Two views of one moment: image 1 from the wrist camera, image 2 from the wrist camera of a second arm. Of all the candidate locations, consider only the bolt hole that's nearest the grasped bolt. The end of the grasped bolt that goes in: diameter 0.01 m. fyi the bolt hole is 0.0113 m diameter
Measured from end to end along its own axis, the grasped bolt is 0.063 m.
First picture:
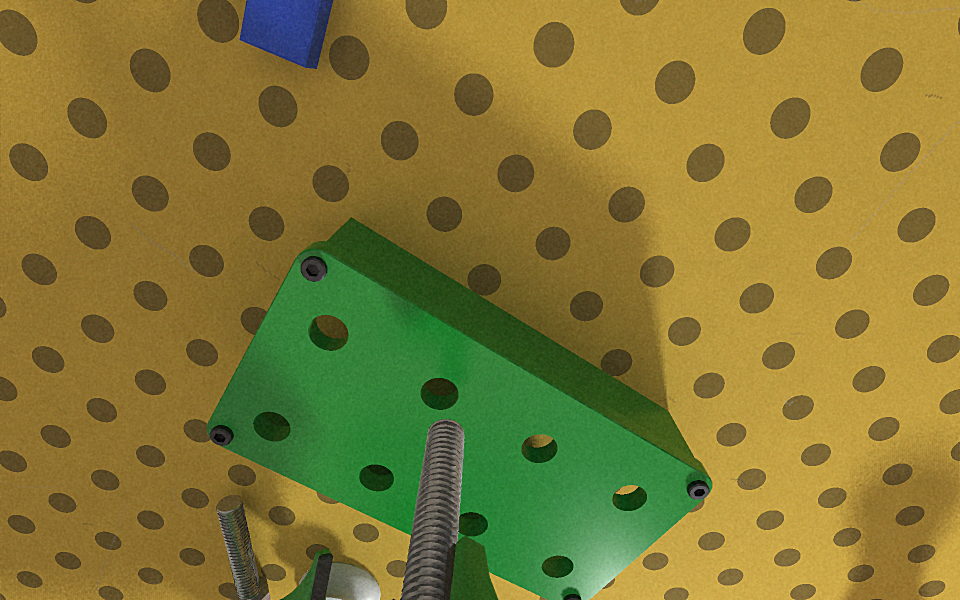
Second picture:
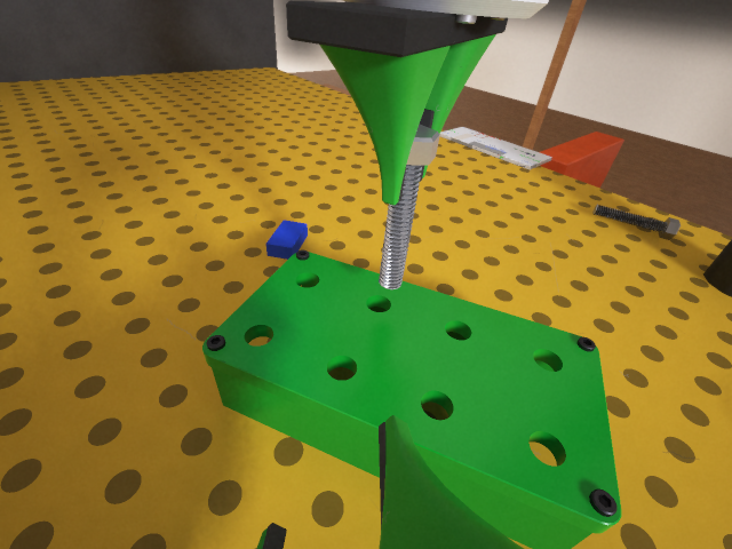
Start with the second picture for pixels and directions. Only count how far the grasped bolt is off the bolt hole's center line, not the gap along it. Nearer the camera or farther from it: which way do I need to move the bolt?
Farther from it.

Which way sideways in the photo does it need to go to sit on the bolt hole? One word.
left

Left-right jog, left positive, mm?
3.7 mm
